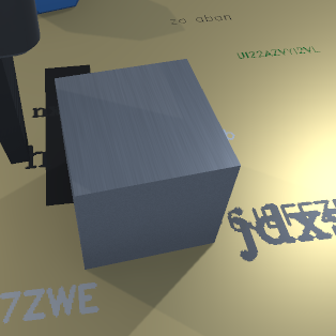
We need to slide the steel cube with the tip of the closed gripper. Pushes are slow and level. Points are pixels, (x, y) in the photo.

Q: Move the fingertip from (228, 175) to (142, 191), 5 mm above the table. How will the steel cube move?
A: It slides along with almost no turn.
